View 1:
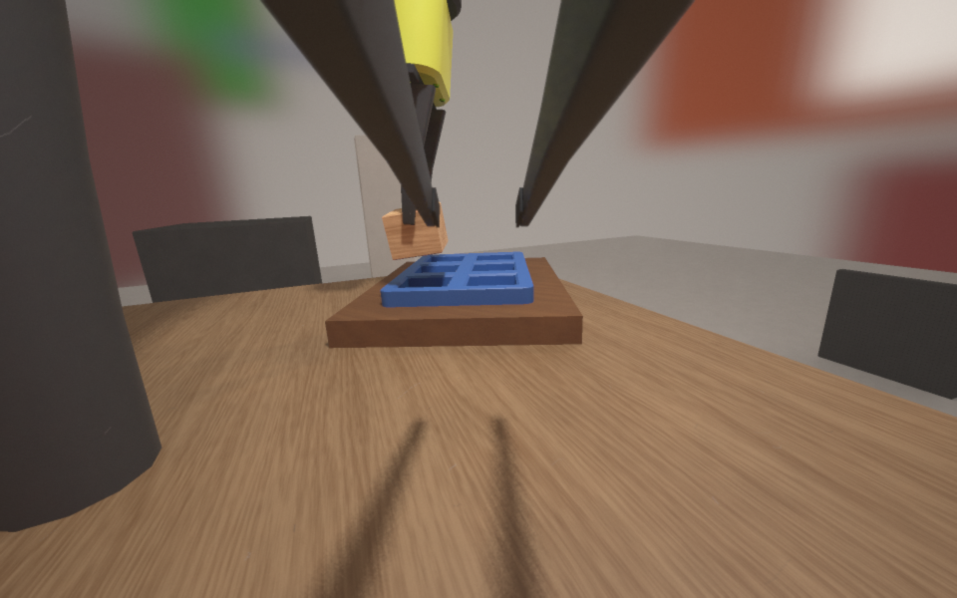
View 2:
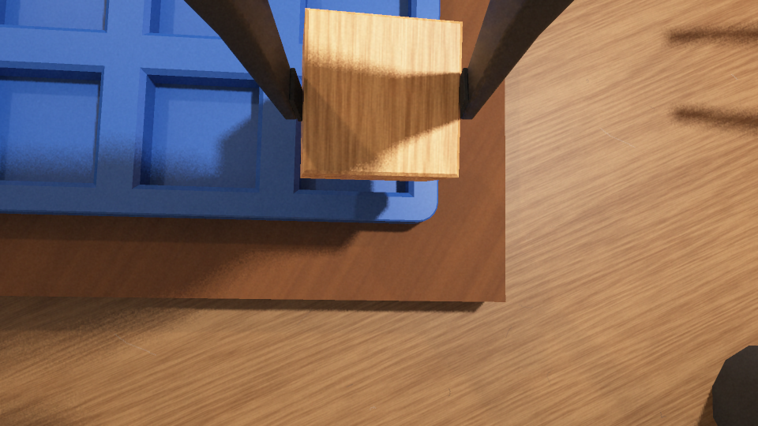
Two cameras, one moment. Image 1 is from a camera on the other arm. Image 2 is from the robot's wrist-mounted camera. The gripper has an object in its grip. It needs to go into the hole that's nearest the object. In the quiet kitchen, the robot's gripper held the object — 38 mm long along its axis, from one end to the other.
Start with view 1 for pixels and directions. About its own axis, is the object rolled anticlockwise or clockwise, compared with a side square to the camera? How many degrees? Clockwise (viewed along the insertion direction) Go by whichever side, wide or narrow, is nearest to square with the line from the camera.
clockwise, 13.1 degrees
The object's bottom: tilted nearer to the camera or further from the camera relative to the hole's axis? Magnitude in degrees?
further, 3.9 degrees
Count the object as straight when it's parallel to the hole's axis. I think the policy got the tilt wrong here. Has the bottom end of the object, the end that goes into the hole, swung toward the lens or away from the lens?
away
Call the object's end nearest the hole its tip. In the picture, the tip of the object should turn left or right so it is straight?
left
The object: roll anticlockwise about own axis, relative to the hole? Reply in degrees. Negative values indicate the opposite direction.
0.9
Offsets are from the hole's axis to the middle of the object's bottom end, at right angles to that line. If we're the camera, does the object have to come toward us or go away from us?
away from us
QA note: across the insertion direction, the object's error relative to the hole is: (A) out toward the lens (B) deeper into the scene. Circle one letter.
A
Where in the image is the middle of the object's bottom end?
[422, 250]
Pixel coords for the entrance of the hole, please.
[425, 280]
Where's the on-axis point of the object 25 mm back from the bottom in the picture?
[415, 223]
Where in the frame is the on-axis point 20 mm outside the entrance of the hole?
[423, 259]
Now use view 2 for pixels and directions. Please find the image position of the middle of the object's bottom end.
[364, 117]
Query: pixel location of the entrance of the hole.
[355, 136]
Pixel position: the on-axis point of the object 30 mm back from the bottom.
[380, 100]
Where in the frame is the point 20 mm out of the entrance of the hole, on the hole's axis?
[357, 123]
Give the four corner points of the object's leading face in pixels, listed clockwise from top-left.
[305, 52], [424, 61], [421, 178], [303, 175]
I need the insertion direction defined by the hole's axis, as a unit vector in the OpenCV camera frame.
[-0.09, 0.08, 0.99]
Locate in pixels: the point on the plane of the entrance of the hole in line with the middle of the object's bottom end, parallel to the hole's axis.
[360, 136]
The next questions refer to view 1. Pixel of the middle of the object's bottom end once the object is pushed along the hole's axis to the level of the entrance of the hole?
[424, 281]
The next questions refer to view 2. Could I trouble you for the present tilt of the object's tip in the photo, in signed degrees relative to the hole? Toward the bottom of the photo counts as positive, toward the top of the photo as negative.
-6.7°
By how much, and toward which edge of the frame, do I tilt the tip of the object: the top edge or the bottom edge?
6.7° toward the bottom edge
